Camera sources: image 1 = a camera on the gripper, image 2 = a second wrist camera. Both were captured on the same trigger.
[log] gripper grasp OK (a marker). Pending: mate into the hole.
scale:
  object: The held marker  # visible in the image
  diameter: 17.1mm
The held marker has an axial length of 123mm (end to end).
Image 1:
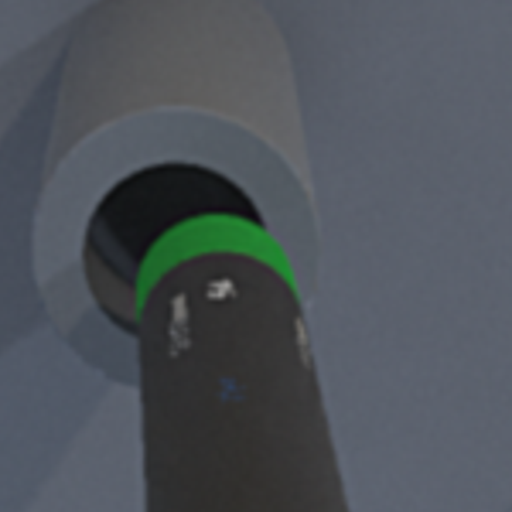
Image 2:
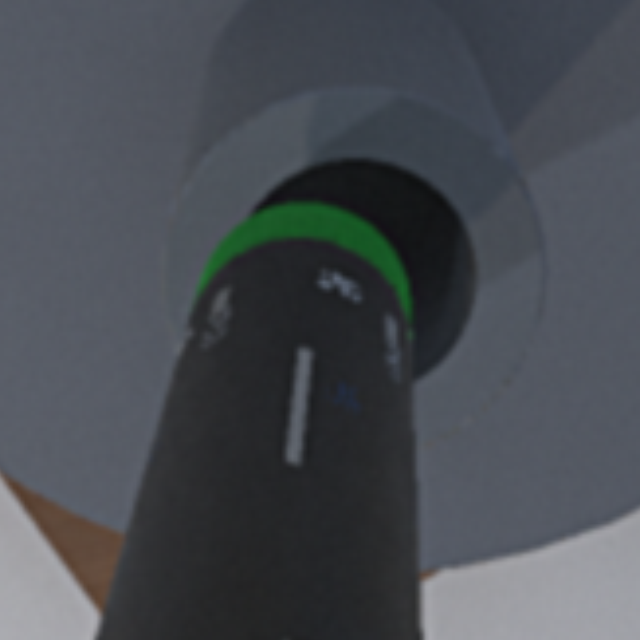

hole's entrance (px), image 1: (176, 257)
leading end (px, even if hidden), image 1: (215, 290)
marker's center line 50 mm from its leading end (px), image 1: (242, 492)
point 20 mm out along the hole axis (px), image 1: (175, 321)
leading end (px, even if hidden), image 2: (303, 305)
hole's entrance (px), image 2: (352, 281)
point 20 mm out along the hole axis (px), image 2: (358, 351)
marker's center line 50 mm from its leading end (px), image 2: (275, 528)
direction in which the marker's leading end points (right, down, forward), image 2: [0.09, -0.37, 0.93]
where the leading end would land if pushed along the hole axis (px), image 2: (303, 273)
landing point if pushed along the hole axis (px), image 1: (213, 261)
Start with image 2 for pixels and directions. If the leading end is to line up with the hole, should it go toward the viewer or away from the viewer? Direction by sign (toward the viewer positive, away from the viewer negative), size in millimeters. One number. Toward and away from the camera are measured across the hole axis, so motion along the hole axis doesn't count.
-0.9
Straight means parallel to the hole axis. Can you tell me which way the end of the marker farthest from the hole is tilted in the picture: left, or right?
Left
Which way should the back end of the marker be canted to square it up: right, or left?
It should be canted right.
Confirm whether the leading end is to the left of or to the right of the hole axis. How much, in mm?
left, 4.2 mm
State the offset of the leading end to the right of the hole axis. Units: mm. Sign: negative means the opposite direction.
-4.2
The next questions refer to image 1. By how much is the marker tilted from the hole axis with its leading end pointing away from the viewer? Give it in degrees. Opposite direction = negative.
-0.4
